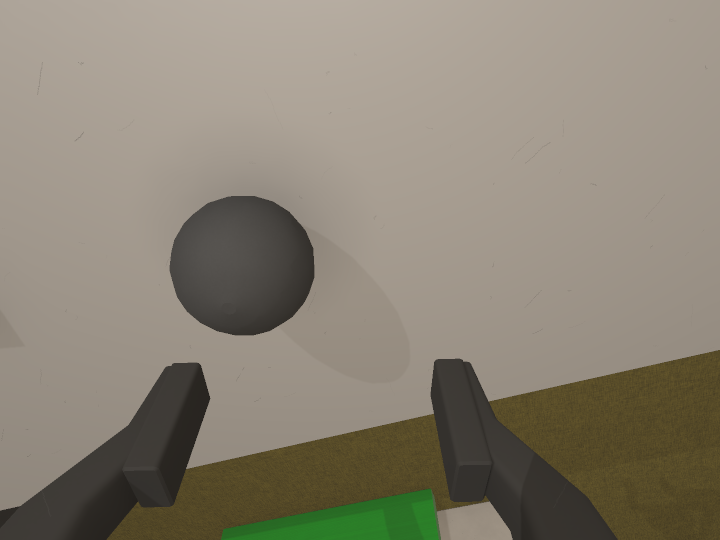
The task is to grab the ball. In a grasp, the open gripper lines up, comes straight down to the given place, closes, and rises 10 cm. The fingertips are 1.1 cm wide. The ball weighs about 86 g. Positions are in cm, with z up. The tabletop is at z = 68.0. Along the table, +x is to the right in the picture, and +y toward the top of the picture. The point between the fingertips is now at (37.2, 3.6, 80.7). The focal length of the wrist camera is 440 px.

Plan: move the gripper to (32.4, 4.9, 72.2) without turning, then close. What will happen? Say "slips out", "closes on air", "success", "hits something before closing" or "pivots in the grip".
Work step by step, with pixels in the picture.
Open fingertips: (140, 198) and (284, 196)
Their height above the table: 4.2 cm
Way in: clear.
Between the pads: nothing. They close 0.3 cm to the side of it.
Answer: closes on air
